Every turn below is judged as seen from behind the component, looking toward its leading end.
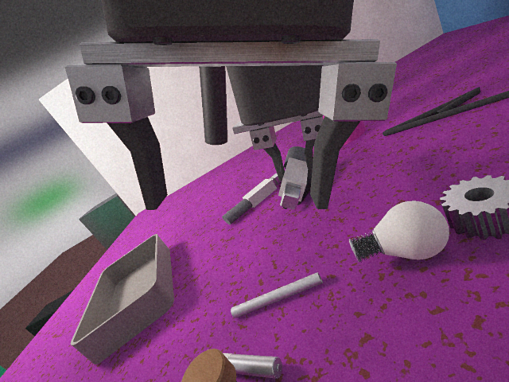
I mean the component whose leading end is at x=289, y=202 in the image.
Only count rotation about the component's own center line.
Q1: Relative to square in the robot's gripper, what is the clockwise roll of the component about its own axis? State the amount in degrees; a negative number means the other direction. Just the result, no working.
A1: -25.4
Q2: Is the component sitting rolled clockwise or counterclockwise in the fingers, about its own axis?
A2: Counterclockwise
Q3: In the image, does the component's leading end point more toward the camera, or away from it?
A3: Toward
